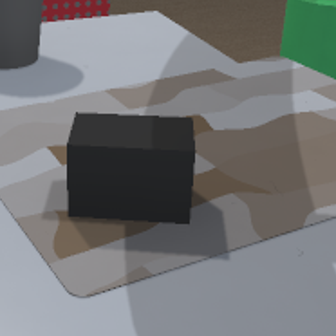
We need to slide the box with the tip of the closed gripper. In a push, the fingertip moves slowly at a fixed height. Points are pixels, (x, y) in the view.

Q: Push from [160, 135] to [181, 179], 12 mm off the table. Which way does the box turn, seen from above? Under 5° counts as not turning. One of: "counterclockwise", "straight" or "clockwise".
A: clockwise
